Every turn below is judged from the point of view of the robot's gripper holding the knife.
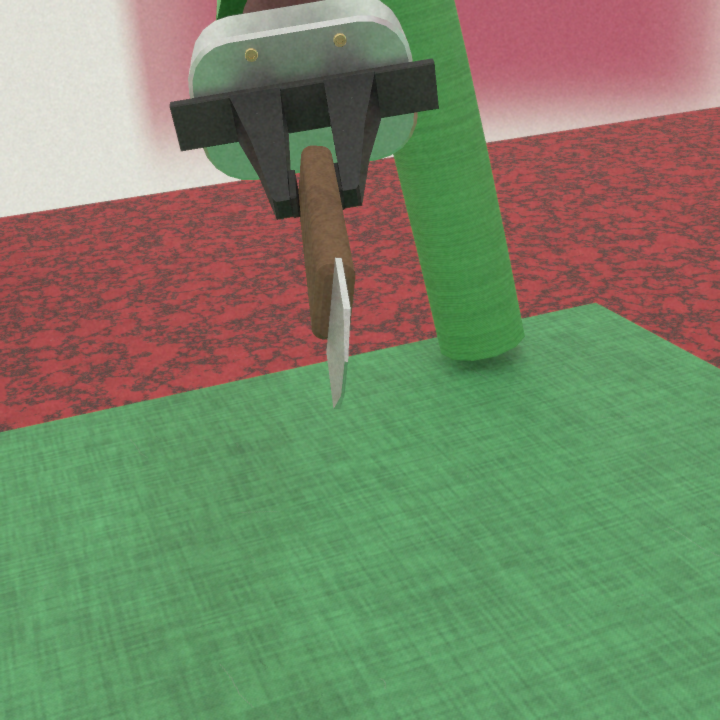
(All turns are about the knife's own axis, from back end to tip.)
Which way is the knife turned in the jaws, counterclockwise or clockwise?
counterclockwise
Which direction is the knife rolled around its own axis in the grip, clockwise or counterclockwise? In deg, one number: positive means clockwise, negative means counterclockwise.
-13.6
